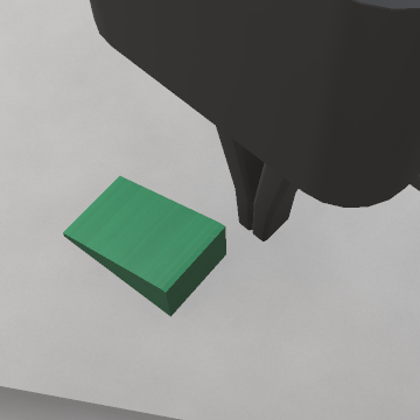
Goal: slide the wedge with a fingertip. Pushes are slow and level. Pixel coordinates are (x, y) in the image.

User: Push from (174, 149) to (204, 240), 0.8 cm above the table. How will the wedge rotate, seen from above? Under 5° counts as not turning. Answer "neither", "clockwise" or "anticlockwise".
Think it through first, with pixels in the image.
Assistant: In the image, it goes mostly down.
The center of mass is at (156, 245).
The push's line passes right of the center of mass.
Pushing down, right of the center of mass, turns it clockwise.
Answer: clockwise
